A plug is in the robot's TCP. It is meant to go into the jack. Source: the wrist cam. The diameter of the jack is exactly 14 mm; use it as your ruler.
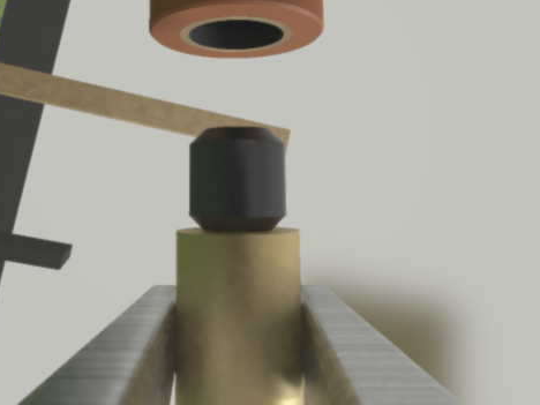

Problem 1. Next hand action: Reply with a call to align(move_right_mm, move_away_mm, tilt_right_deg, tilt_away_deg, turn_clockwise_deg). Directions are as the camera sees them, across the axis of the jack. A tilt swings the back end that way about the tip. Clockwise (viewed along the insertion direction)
align(0.0, 0.0, 0, 0, 0)

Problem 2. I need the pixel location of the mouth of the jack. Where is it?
[236, 35]

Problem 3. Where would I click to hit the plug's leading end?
[236, 130]

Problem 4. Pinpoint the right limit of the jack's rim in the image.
[283, 35]

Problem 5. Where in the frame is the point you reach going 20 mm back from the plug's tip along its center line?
[238, 274]

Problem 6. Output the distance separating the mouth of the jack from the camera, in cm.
7.4 cm

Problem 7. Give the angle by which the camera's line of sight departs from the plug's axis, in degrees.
83

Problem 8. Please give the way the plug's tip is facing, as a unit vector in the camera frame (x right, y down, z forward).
[-0.01, -0.99, 0.13]

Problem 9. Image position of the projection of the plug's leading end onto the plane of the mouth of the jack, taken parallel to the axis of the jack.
[236, 35]

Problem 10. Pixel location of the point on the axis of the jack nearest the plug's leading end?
[236, 130]

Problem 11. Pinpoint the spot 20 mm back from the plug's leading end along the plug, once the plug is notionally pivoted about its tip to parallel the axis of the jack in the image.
[238, 274]
